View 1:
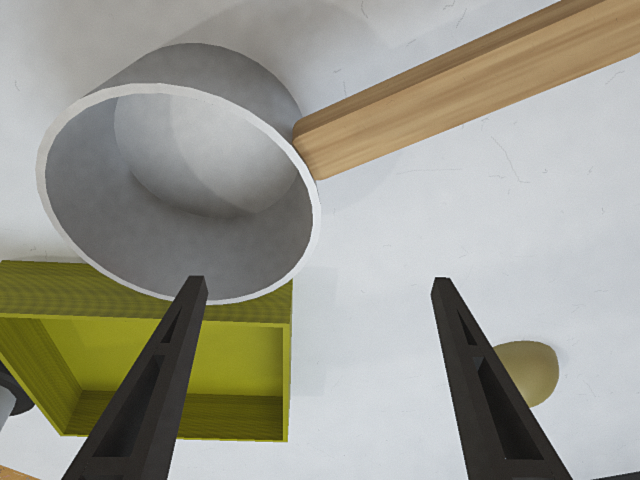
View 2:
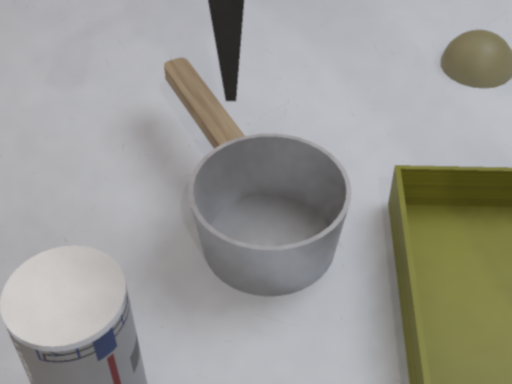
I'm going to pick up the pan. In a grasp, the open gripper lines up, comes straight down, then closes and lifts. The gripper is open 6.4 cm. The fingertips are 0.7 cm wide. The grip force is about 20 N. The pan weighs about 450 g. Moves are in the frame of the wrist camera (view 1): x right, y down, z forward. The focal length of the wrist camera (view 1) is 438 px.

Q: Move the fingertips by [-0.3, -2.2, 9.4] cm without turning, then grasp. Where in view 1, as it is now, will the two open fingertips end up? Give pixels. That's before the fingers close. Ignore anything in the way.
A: [248, 221] and [377, 222]

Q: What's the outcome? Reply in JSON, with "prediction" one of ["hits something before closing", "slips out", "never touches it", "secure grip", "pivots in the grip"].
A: {"prediction": "pivots in the grip"}
